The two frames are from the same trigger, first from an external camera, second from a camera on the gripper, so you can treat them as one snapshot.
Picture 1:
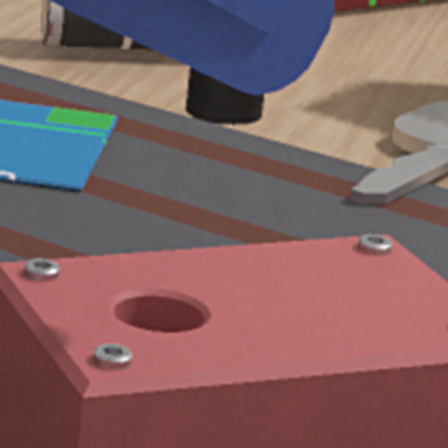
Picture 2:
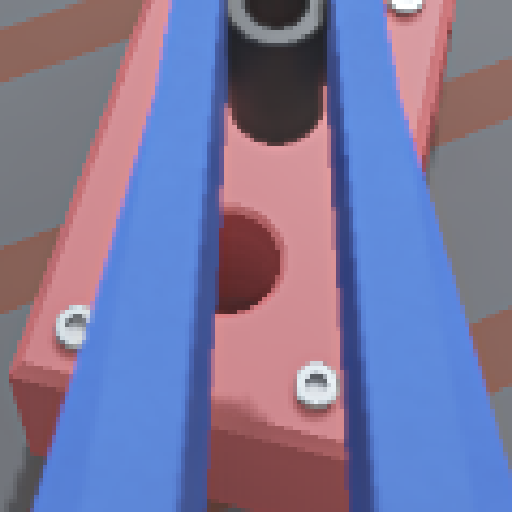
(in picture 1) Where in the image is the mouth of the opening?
(159, 310)
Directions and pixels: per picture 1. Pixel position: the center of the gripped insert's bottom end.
(223, 112)
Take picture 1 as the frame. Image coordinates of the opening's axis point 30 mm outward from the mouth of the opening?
(184, 74)
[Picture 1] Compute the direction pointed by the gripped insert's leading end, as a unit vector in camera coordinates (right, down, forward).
[-0.05, 0.92, 0.39]
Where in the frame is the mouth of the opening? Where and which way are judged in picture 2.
(226, 259)
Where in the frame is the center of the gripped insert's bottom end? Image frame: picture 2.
(276, 103)
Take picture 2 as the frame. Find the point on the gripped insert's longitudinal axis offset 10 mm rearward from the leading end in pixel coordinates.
(276, 41)
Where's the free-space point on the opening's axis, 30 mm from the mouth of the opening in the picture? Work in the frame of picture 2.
(218, 104)
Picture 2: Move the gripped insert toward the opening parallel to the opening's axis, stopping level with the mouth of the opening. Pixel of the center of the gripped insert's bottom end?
(276, 241)
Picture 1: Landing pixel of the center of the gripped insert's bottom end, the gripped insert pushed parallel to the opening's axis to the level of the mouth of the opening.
(198, 324)
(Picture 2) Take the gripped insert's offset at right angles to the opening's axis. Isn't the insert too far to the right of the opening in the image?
Yes
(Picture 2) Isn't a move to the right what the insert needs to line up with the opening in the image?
No
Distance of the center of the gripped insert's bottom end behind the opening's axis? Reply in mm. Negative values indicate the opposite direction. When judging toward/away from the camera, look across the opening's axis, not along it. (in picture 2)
2
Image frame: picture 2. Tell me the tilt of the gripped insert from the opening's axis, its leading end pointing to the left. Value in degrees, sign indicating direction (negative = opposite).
0.0
